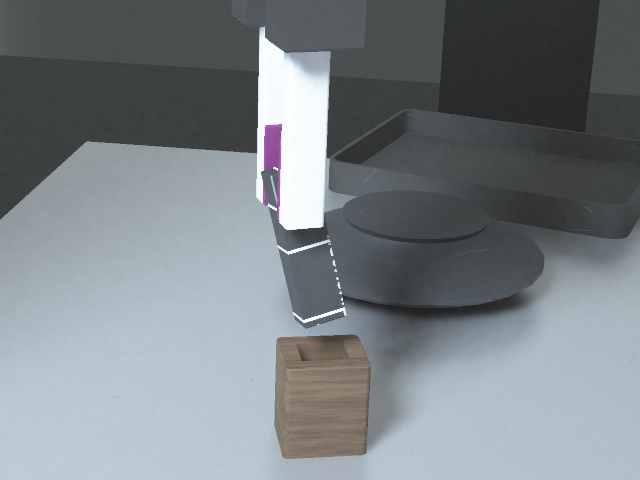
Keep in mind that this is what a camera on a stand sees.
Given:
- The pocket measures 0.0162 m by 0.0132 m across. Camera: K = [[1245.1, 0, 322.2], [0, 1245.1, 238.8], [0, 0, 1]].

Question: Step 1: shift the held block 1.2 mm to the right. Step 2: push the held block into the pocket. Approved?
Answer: Not yet. Swing the held block's back end 14° to the right and 5° nearer to the camera, pivoting on its leading end. Turn it 10° clockwise, as seen from its back end. Then make that move, and push it straight in.
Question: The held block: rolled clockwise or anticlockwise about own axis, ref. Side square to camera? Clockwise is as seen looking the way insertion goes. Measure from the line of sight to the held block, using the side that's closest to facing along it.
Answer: Anticlockwise
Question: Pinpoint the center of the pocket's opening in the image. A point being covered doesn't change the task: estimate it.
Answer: [322, 351]
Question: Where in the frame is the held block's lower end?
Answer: [320, 318]
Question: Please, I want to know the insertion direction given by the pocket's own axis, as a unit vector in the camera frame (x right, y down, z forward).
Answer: [-0.04, 0.94, 0.35]
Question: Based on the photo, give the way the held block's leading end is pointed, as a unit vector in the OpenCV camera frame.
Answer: [0.21, 0.94, 0.26]
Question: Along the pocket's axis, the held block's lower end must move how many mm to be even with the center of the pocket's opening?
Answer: 12.1 mm
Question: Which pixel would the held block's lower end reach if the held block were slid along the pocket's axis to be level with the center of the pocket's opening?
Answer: [319, 351]
